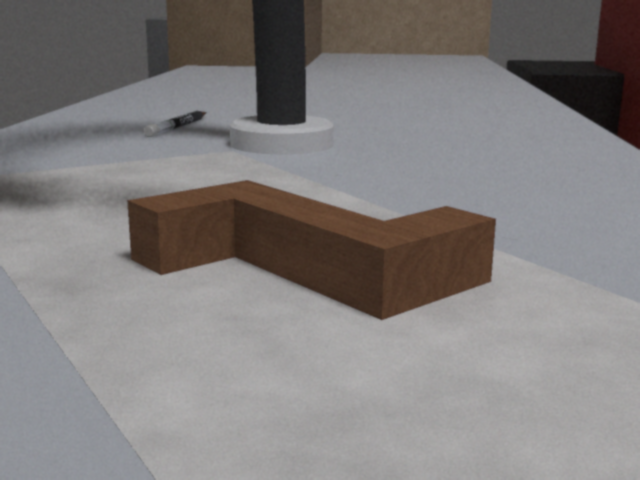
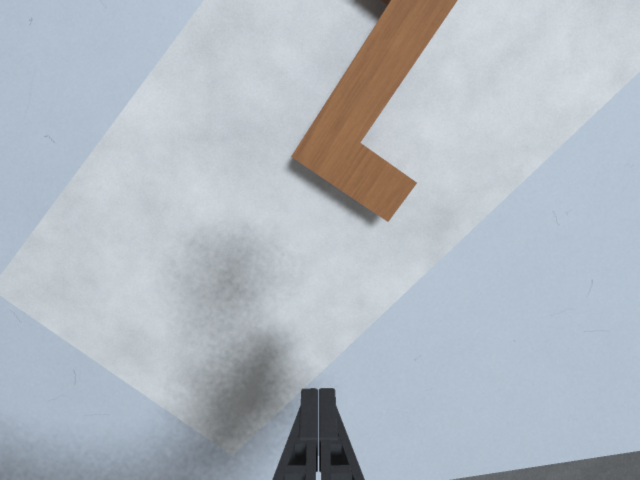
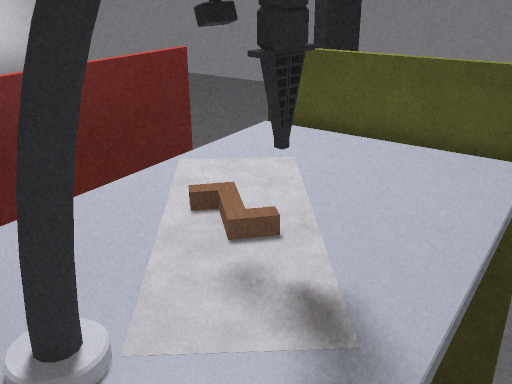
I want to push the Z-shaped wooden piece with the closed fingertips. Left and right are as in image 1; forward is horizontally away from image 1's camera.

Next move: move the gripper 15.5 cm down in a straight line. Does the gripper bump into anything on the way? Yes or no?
Yes
